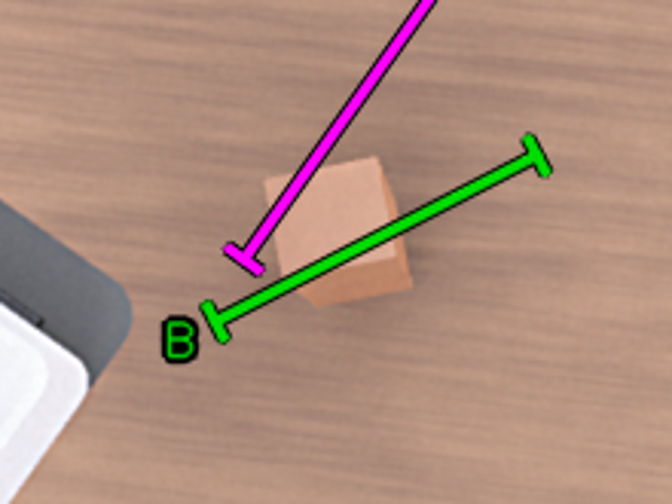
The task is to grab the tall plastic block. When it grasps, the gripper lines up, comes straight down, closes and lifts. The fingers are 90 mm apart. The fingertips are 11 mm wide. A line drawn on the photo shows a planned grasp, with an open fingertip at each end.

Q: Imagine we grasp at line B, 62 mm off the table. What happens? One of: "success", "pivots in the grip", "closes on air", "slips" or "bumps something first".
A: success
